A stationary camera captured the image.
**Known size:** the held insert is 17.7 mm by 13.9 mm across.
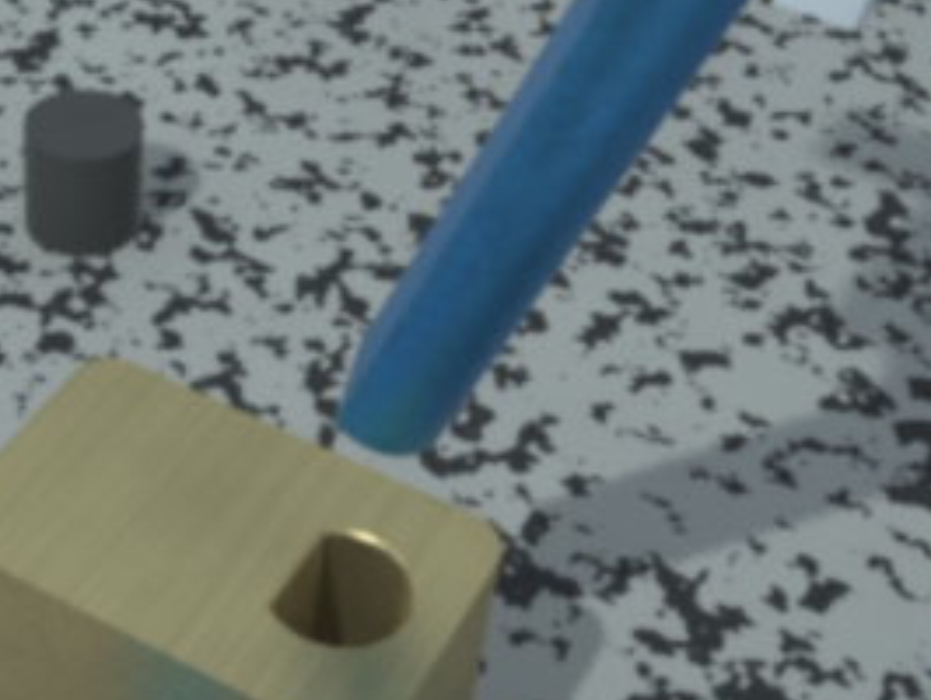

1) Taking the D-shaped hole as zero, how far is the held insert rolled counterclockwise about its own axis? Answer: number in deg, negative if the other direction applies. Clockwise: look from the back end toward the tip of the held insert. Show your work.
Across its tip, its midline runs from (336, 381) to (423, 421)
Matched to the D-shaped hole, that would run from (340, 373) to (419, 429)
So it's rolled about 14° counterclockwise
Answer: +14
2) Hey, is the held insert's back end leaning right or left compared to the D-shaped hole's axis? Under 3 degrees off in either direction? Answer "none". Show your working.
Tip at (380, 401)
50 mm back along its center line: (542, 153)
If it were straight, that would be at (422, 85)
The difference has a component of 126.5 px right
At about 8.91 px/mm, that's 126.5 / 8.91 = 14.2 mm
Its back end leans asin(14.2 / 50) = 16° that way, so its tip points left
Answer: Right
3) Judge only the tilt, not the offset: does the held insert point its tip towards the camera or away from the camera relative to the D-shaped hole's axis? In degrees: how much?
Away, 8 degrees
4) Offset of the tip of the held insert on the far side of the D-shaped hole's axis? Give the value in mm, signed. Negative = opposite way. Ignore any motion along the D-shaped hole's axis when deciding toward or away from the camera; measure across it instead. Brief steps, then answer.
Tip at (380, 401), D-shaped hole at (338, 586)
Gap along the axis ≈ 22.8 mm
Pushed straight in, it lands at (363, 523)
Its miss has a component of 65.9 px away from the camera
Scale that way ≈ 5.56 px/mm
Offset = 65.9 / 5.56 = 11.9 mm
Answer: +11.9
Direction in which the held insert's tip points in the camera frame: [-0.26, 0.66, 0.70]
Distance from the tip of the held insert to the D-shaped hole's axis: 12.0 mm
